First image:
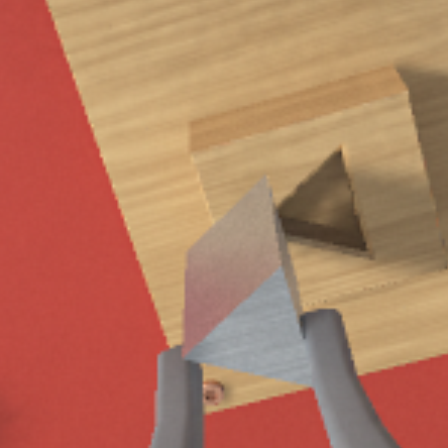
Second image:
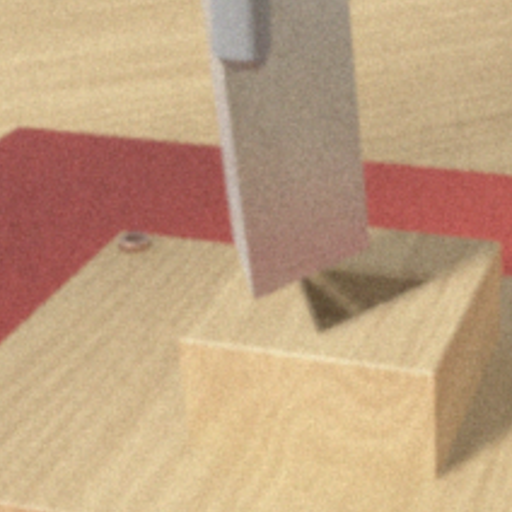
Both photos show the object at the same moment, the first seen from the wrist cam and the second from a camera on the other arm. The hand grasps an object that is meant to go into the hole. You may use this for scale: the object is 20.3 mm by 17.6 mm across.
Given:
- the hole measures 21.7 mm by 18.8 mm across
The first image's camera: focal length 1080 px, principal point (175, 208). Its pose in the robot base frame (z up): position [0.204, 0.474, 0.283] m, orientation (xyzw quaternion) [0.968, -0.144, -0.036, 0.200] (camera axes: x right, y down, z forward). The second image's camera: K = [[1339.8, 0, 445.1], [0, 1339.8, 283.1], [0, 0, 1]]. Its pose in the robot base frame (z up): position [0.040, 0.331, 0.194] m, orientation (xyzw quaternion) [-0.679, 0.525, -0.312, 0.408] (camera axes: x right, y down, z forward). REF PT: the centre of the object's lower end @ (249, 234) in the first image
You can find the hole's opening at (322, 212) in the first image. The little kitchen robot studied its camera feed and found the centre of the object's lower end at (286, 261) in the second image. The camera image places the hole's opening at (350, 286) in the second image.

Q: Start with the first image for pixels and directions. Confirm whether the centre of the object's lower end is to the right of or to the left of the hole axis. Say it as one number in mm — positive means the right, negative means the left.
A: -13.7
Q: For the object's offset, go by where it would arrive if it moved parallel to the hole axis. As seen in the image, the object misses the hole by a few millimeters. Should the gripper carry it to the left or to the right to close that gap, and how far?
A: To the right, 13.7 mm
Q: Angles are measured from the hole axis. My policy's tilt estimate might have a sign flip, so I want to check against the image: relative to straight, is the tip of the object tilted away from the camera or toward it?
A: The tip is tilted away from the camera.
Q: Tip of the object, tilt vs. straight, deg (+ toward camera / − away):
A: -3°
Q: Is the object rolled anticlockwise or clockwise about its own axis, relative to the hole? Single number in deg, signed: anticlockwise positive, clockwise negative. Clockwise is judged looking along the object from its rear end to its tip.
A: 0
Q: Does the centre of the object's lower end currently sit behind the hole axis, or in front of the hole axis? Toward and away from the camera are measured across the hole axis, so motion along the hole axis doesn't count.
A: in front
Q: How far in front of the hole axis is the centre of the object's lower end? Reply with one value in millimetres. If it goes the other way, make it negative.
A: 3.3
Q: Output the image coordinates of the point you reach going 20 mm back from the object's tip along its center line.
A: (254, 282)
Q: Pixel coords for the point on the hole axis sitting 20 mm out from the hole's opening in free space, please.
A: (336, 260)
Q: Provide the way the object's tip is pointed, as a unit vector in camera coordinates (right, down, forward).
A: [0.02, -0.36, 0.93]
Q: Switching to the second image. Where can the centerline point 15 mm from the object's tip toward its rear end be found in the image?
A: (274, 159)
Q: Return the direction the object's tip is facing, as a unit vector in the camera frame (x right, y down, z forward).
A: [0.05, 0.89, 0.46]
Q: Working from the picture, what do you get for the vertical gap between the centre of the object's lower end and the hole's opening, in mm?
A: 10.4
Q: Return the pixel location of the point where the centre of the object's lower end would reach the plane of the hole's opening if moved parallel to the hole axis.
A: (290, 326)
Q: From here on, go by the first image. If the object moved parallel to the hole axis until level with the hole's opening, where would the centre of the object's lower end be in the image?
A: (246, 211)
